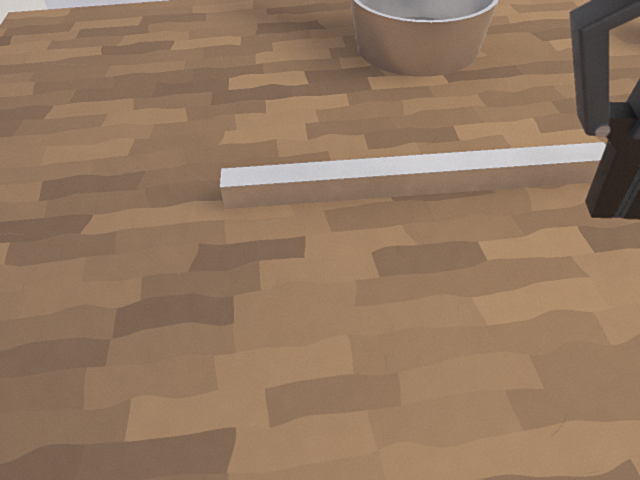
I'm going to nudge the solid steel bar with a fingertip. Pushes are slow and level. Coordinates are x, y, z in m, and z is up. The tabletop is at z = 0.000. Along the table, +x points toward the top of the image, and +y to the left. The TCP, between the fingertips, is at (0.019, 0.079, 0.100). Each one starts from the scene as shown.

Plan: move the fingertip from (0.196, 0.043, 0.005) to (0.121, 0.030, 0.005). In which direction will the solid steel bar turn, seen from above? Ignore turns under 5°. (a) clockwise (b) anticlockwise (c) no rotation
a

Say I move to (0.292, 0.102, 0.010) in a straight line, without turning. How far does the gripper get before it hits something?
About 0.282 m

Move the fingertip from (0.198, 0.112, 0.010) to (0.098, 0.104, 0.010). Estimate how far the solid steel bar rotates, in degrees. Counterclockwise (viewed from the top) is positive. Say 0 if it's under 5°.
-28

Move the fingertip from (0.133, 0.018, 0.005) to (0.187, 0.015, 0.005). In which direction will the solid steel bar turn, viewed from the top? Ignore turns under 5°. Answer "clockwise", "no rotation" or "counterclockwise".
counterclockwise

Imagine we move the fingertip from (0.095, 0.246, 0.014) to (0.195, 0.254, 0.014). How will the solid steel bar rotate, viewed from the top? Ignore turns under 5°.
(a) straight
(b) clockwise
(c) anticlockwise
b

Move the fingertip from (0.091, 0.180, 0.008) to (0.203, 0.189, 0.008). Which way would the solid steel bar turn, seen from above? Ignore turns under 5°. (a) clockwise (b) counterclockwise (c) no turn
a

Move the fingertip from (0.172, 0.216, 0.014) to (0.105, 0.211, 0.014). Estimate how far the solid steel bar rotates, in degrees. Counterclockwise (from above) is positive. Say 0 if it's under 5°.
21

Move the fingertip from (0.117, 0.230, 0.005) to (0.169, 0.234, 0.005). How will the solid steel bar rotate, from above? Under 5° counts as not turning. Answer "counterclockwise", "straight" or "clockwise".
clockwise
